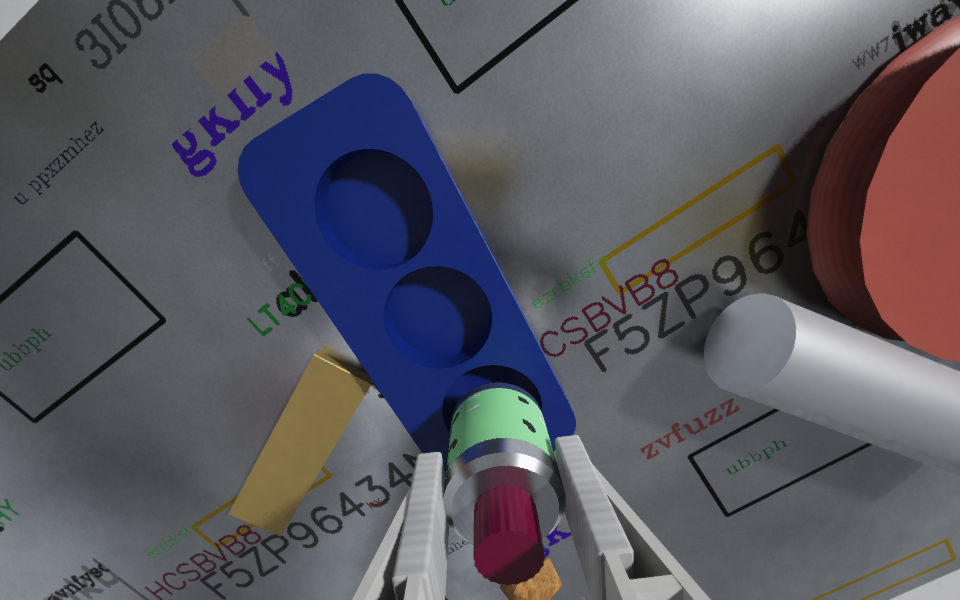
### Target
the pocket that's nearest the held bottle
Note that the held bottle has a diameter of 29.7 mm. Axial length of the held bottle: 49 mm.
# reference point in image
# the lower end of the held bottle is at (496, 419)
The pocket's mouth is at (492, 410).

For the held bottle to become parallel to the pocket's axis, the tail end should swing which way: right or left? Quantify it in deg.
0°
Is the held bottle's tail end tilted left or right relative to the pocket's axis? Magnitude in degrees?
0°
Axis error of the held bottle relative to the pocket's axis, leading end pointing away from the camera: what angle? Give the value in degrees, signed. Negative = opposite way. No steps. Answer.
0
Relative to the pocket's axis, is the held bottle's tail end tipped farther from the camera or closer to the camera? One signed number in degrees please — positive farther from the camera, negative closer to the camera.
0
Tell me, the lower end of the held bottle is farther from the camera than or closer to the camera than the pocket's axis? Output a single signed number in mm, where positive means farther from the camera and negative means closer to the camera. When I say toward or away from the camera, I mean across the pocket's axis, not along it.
1
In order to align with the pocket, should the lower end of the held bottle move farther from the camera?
no
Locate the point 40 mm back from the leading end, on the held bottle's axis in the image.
(506, 523)
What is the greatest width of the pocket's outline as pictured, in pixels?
100 px
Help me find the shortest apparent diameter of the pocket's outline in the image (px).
87 px
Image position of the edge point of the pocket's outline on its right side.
(542, 406)
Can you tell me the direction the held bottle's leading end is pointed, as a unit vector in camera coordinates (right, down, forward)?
[-0.01, -0.28, 0.96]
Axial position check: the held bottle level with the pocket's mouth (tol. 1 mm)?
no
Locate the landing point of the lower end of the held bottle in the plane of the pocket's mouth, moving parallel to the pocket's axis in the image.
(496, 413)
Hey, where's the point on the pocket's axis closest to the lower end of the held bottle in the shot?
(492, 416)
